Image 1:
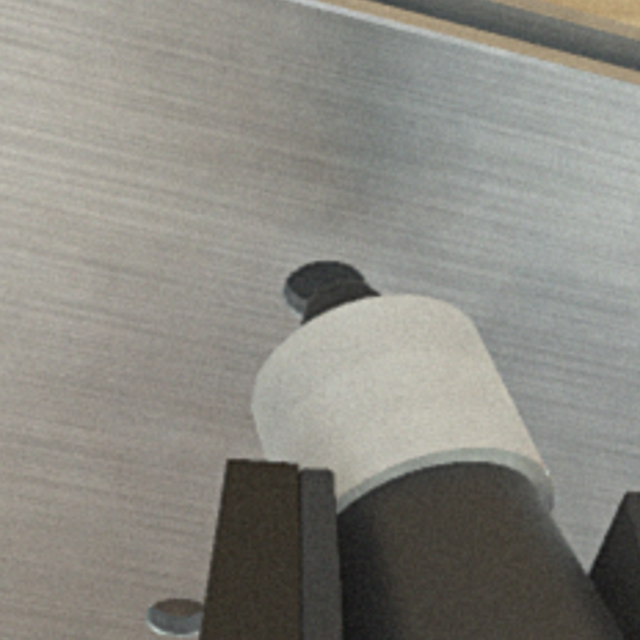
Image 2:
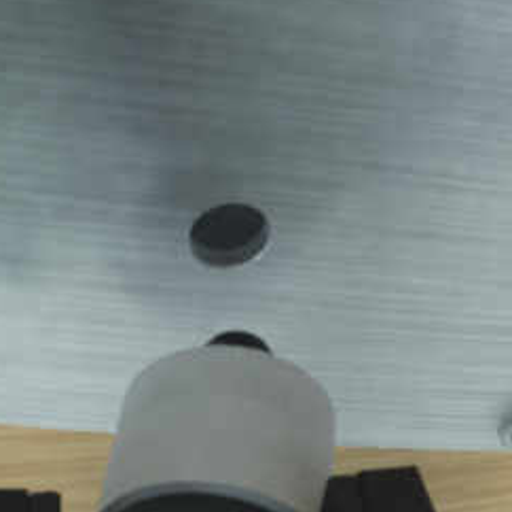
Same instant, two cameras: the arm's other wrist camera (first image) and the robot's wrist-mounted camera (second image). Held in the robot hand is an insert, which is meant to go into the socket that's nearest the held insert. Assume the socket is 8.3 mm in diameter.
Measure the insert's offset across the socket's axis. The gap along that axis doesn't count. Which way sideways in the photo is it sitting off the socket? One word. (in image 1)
right

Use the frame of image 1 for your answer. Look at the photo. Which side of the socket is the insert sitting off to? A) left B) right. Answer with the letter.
B

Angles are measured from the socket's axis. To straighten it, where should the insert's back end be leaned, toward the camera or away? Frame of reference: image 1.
It should be leaned toward the camera.

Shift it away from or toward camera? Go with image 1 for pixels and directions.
Away

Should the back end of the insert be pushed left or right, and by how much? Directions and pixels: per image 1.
Left, 13°
